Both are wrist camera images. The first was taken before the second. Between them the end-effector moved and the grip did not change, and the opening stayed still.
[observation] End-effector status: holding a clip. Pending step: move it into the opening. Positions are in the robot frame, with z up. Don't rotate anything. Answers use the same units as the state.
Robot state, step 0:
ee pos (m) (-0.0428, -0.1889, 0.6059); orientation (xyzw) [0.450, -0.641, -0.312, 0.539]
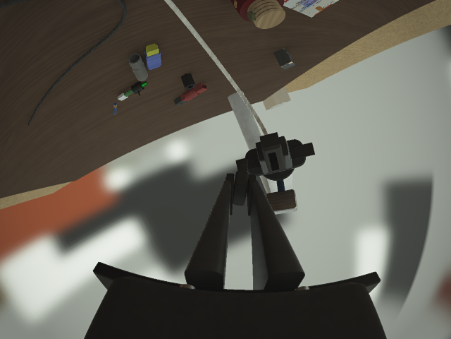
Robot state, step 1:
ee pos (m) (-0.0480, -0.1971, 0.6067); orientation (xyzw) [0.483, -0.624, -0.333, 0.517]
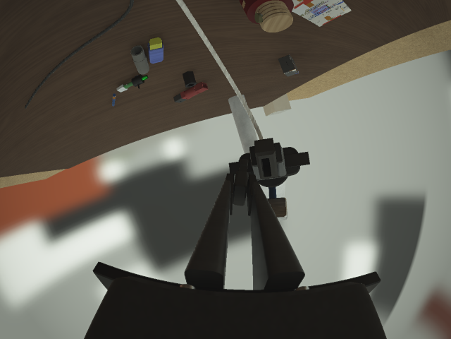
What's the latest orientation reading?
[0.483, -0.624, -0.333, 0.517]
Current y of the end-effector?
-0.1971
